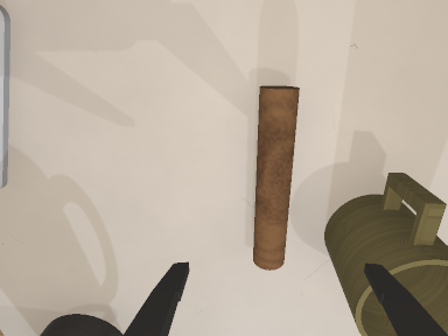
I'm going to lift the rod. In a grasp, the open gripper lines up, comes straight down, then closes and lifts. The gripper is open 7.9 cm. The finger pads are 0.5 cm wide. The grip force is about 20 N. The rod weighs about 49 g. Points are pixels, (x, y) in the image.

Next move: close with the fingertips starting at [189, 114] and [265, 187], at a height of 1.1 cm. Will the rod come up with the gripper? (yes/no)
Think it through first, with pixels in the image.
Way in: a finger hits the rod at [272, 198].
Answer: no
